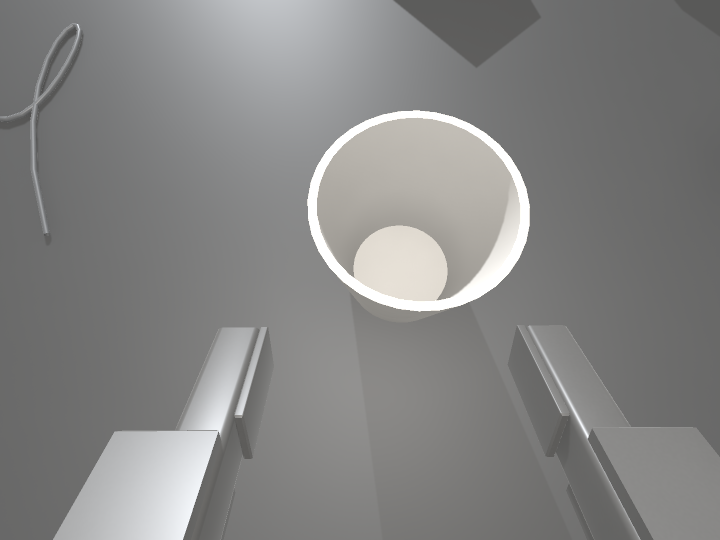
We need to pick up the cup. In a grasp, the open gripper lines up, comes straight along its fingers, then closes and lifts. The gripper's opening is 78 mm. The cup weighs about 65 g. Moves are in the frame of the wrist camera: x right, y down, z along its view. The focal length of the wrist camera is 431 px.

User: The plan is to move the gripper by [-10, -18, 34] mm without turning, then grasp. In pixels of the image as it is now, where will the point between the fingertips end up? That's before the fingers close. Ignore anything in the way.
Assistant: [360, 286]

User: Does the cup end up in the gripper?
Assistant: No.

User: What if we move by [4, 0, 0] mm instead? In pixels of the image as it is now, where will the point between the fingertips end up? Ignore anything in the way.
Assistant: [402, 345]

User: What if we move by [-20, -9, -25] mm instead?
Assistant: [324, 329]

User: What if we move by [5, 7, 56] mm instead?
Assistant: [394, 338]

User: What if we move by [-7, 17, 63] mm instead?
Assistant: [366, 357]

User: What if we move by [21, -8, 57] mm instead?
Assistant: [427, 306]

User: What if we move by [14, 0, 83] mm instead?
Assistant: [406, 317]

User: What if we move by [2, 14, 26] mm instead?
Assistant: [391, 369]

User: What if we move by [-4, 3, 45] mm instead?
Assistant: [375, 333]
